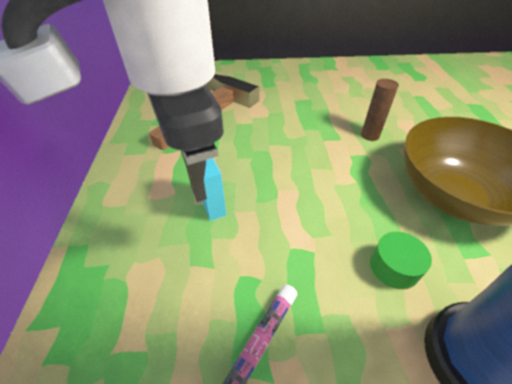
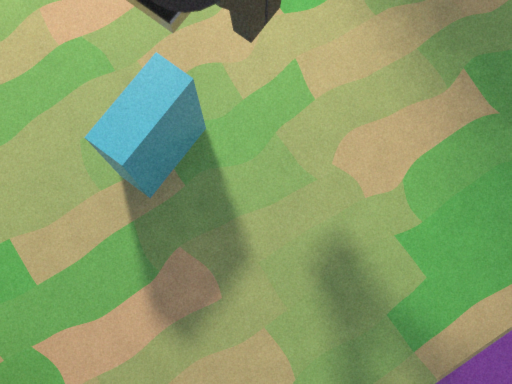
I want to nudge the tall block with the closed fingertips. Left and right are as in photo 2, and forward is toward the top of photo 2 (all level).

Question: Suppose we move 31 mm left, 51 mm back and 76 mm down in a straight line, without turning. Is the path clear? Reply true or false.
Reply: true
